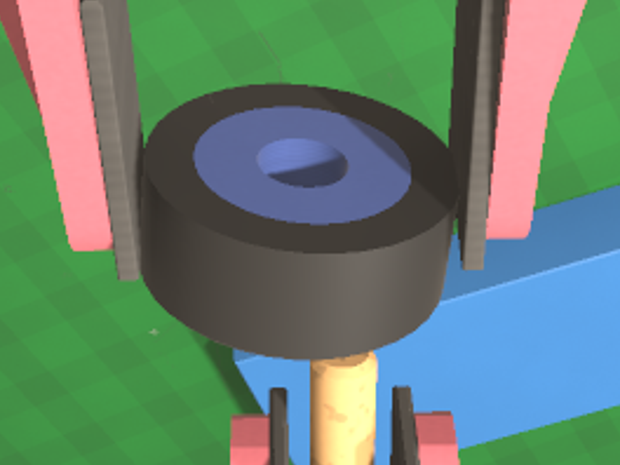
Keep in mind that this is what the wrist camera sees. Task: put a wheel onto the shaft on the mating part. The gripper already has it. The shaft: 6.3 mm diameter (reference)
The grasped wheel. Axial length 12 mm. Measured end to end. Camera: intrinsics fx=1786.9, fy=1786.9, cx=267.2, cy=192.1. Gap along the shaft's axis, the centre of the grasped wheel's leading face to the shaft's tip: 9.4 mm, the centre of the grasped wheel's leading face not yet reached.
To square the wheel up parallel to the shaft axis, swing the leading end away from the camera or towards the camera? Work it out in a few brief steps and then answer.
If it were straight, the wheel would be seen about 58° from end-on
It's seen about 55° from end-on
Its tail end leans 58 - 55 = 3° towards the camera, so its leading end points away from the camera
Answer: towards
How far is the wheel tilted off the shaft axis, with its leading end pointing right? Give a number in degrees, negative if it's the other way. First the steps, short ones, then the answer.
Leading end at [290, 270]
10 mm back along its center line: [301, 179]
If it were straight, that would be at [289, 175]
The difference has a component of 11.2 px right
At about 11.22 px/mm, that's 11.2 / 11.22 = 1.0 mm
Its tail end leans asin(1.0 / 10) = 6° that way, so its leading end points left
Answer: -6
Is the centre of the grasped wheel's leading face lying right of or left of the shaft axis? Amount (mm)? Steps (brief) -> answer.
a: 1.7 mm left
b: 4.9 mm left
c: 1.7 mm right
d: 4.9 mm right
Leading end at [290, 270], shaft at [343, 353]
Gap along the axis ≈ 9.4 mm
Pushed straight on, it lands at [291, 354]
Its miss has a component of 52.1 px left
Scale that way ≈ 10.57 px/mm
Offset = 52.1 / 10.57 = 4.9 mm
Answer: b
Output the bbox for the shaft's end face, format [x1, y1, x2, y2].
[318, 339, 368, 367]
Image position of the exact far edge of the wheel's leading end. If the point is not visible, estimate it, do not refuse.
[293, 188]
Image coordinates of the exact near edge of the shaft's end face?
[343, 367]
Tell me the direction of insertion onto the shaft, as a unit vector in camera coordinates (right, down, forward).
[0.01, 0.87, 0.50]
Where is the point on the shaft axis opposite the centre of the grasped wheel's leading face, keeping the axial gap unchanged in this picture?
[344, 269]
